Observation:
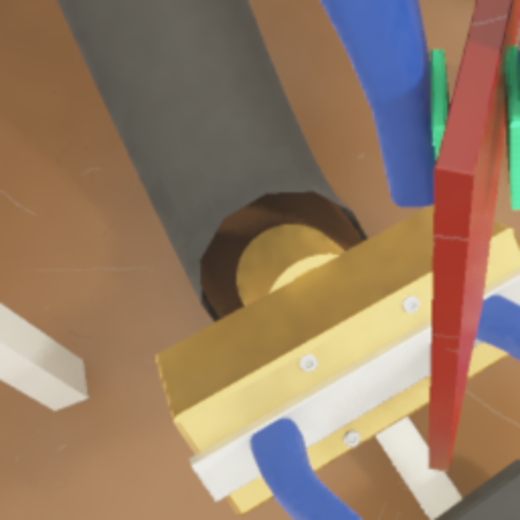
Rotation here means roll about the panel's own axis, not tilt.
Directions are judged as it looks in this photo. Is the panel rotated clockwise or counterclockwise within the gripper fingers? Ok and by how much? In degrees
13 degrees clockwise
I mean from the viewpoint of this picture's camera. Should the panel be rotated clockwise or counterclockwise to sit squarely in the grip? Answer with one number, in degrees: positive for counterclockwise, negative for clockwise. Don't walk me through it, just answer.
13
